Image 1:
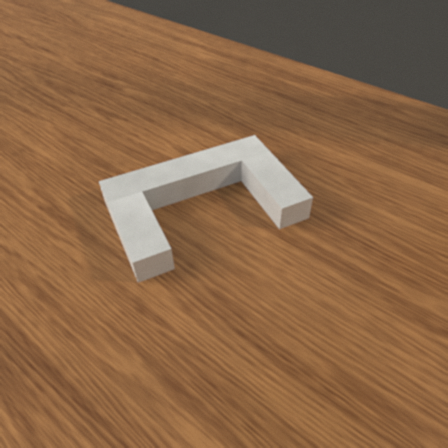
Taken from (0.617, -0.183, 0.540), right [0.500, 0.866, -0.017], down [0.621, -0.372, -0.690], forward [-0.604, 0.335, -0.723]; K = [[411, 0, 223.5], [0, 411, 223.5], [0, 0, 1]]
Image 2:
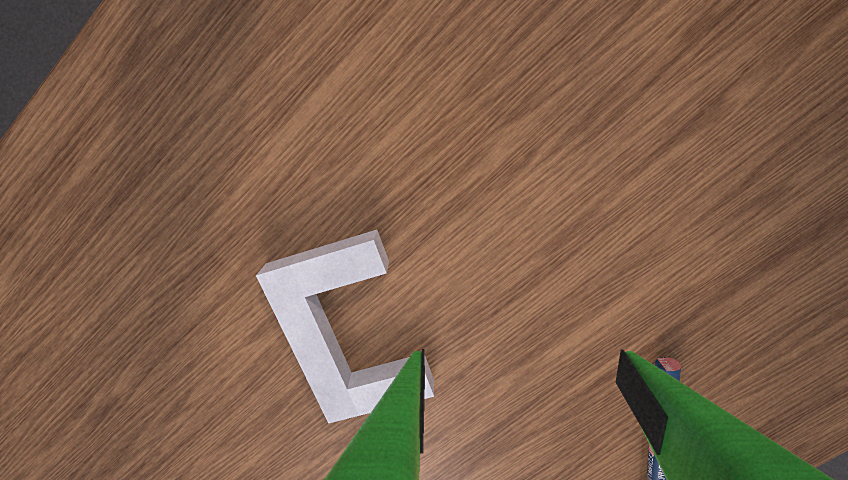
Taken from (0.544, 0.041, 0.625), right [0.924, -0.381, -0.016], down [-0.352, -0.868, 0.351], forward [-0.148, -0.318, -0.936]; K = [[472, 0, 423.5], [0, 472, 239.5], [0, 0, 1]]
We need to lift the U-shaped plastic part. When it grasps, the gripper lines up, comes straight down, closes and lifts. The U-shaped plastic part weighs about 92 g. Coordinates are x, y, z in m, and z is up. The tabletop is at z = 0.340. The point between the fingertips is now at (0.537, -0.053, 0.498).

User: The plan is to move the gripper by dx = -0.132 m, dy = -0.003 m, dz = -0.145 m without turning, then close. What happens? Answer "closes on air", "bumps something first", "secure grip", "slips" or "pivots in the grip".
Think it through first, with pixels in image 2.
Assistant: Open fingertips: (241, 299) and (335, 299)
Their height above the table: 0.014 m
Way in: clear.
The fingers overlap it by 0.005 m from their tips.
Width at the pads: 0.027 m
Once gripped, the pads press on it about 15° from head-on.
Weight: about 92 g
Center of mass: (339, 334), 0.040 m horizontally from the middle of where it's gripped
The pads can hold that.
Answer: secure grip
